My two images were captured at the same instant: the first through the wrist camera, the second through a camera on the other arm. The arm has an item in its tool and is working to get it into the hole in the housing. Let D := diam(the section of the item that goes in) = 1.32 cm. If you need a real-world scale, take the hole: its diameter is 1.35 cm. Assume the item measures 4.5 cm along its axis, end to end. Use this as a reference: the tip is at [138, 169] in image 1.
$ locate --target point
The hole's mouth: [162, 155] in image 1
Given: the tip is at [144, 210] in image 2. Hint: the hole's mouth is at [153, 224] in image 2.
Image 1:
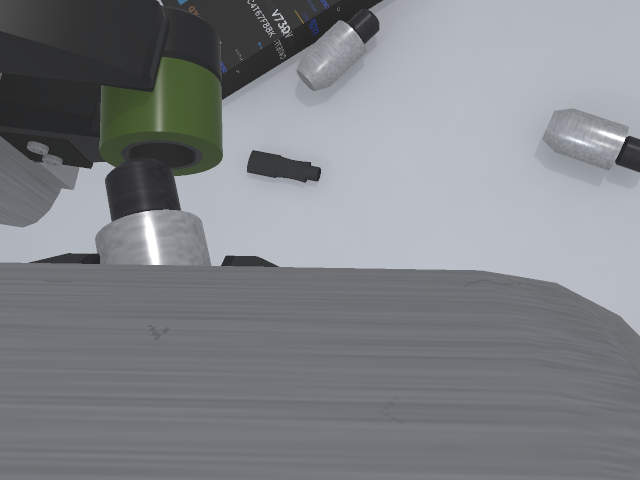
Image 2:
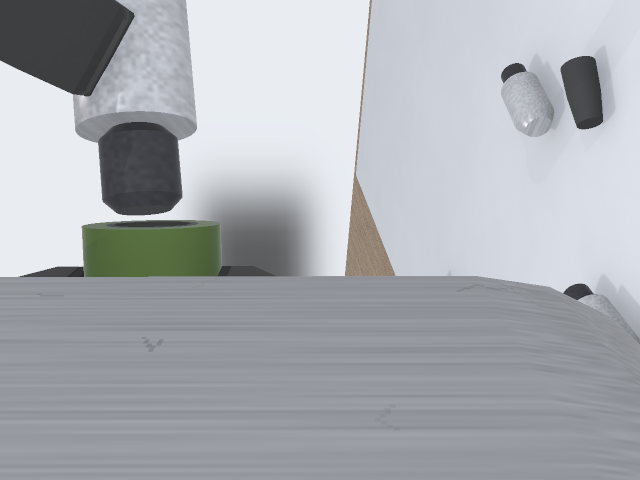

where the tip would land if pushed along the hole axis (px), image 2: [144, 226]
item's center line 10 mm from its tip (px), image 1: [146, 214]
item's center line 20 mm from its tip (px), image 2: [135, 96]
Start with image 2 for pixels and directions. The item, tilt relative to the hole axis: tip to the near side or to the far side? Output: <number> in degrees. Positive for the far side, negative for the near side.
-13
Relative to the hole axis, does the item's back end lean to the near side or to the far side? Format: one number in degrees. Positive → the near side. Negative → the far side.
-13
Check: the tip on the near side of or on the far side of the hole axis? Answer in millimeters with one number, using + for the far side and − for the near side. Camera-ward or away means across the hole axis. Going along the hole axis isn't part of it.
-4.6
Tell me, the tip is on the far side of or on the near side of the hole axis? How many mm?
4.6 mm to the near side
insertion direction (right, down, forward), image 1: [-0.05, -0.97, 0.23]
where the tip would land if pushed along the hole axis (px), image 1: [138, 156]
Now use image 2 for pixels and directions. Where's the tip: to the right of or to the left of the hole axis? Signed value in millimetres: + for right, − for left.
-1.4
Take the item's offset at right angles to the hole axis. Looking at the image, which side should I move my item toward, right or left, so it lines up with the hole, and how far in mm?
Right, 1.4 mm
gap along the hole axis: 2.7 mm
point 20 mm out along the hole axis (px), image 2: [149, 109]
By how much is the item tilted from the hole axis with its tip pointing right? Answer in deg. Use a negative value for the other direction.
+2
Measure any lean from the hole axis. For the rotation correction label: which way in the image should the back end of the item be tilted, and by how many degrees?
Right, 2°
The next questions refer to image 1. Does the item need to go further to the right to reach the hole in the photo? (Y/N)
Y
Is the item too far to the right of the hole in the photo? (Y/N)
N
